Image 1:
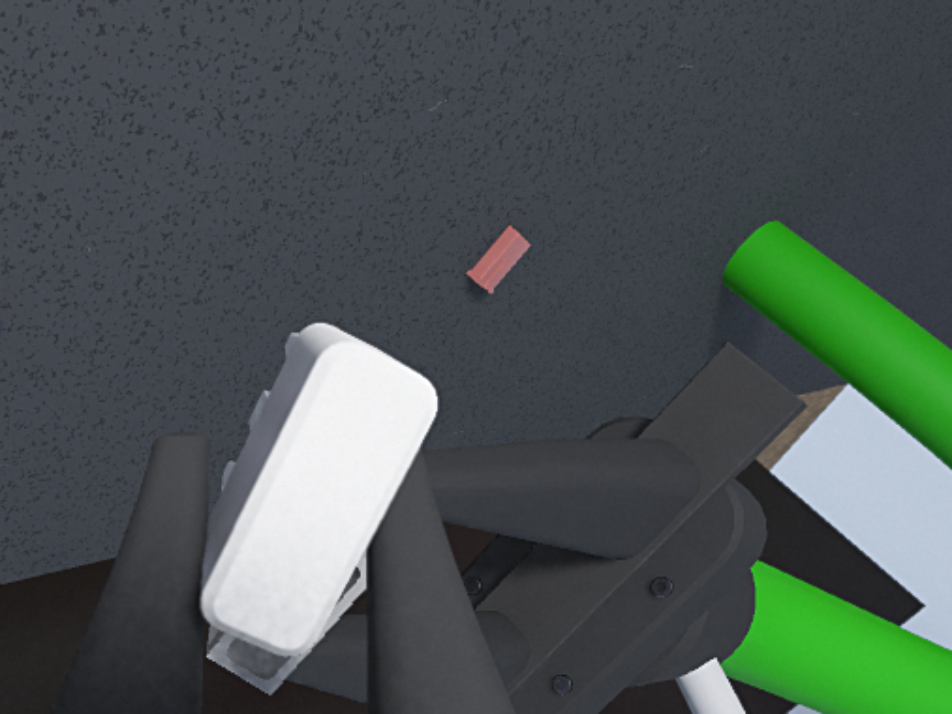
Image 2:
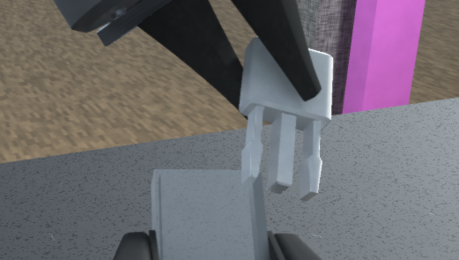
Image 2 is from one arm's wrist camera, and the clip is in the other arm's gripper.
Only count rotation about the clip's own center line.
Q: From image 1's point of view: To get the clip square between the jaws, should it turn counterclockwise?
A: Yes
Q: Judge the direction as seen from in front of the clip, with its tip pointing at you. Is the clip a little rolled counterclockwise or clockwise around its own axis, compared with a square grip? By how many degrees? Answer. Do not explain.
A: 26° counterclockwise
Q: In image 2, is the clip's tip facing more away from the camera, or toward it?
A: Toward
